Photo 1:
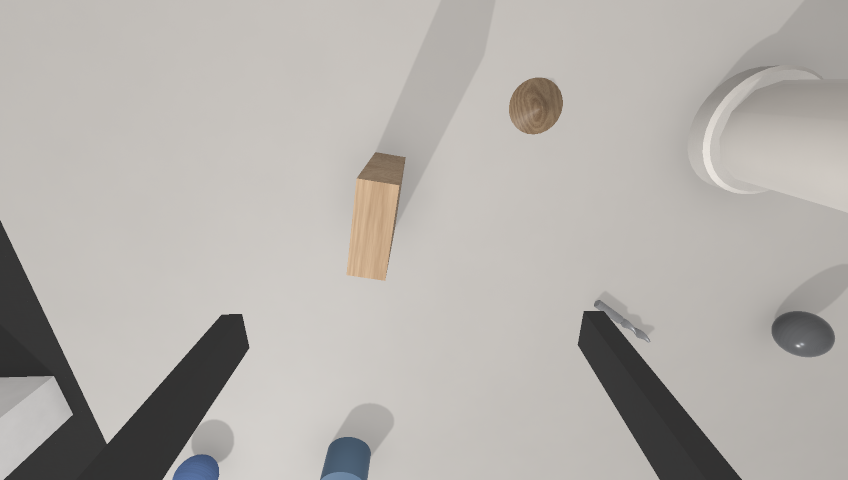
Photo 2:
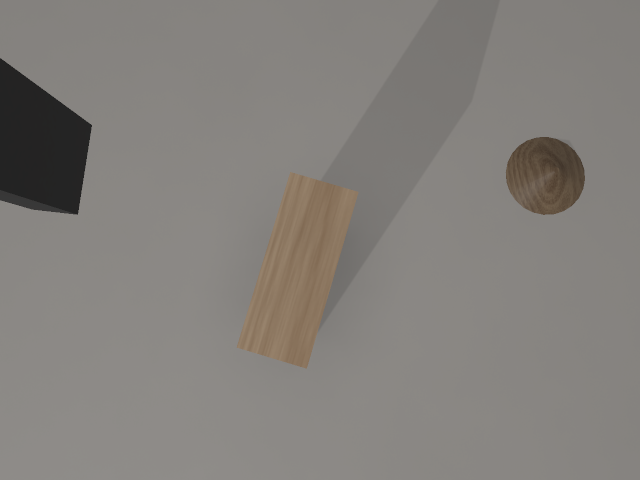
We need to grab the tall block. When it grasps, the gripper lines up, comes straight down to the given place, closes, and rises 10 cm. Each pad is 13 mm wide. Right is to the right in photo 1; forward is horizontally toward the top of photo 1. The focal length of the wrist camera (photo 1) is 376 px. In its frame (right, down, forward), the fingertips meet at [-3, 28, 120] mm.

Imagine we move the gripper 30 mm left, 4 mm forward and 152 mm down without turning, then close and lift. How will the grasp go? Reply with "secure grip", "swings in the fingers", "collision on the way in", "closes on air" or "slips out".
secure grip

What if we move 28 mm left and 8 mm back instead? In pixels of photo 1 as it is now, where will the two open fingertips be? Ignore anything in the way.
[165, 352] and [491, 349]

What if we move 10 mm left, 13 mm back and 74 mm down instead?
[293, 264] and [499, 263]
